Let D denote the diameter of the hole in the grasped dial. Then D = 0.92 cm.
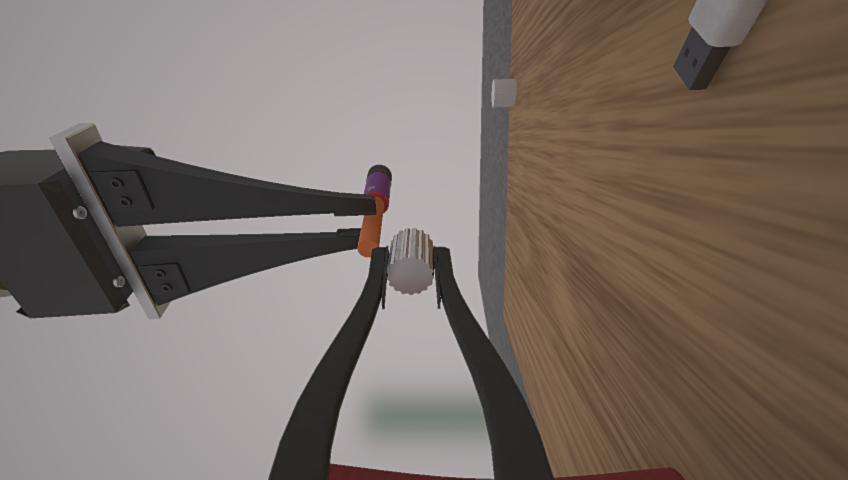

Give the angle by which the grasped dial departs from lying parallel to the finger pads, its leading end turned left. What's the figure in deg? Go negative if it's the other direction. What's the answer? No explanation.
-2
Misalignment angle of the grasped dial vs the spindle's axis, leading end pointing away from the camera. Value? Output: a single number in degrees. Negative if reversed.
2
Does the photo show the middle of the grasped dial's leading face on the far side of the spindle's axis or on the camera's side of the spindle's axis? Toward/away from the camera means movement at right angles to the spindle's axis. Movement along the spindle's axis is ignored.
Camera's side
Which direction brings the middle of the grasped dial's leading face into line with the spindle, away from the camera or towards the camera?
Away
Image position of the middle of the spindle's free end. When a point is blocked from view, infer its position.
(368, 249)
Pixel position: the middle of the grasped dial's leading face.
(412, 246)
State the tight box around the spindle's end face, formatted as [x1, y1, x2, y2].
[357, 240, 378, 257]
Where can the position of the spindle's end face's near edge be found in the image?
(368, 240)
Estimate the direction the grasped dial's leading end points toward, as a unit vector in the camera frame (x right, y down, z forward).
[0.00, -0.54, 0.84]
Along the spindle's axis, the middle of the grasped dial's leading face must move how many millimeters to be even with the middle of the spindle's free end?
6.2 mm
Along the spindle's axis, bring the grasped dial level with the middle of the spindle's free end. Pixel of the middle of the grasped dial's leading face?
(412, 237)
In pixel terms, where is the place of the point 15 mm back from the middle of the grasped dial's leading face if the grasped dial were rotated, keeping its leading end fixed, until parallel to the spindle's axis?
(412, 269)
